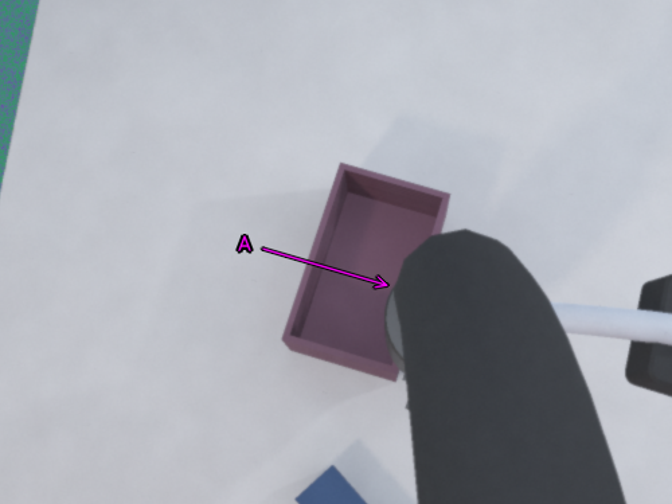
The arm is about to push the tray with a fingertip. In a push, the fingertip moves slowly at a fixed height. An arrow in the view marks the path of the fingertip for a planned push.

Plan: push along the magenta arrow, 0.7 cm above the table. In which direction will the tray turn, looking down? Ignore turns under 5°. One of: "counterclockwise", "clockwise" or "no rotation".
no rotation

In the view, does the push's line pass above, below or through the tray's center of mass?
Through it

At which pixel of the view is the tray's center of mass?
(368, 276)

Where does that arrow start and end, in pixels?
From (262, 248) to (386, 285)
